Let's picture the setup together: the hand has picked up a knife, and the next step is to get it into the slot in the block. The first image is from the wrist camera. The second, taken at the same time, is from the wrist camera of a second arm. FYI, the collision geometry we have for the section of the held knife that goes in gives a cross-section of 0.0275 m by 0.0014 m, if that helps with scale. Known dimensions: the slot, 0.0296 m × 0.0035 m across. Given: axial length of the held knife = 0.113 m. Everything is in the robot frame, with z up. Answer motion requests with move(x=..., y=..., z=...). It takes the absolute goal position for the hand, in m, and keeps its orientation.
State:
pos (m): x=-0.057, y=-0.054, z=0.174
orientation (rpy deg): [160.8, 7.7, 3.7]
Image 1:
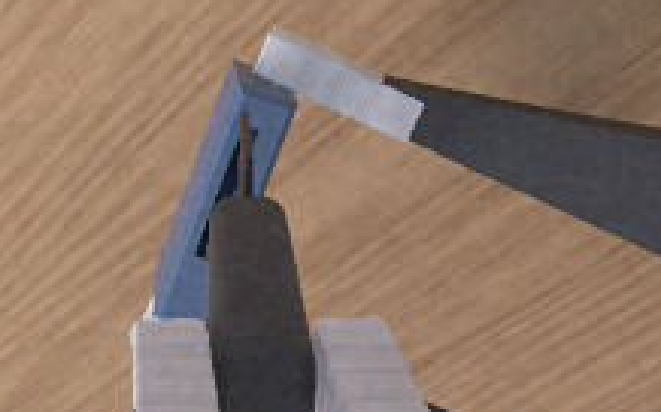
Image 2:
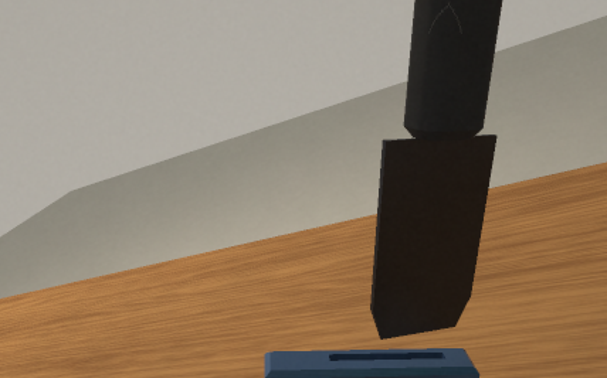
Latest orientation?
[160.8, 7.7, 3.7]
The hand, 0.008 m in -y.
move(x=-0.057, y=-0.062, z=0.174)
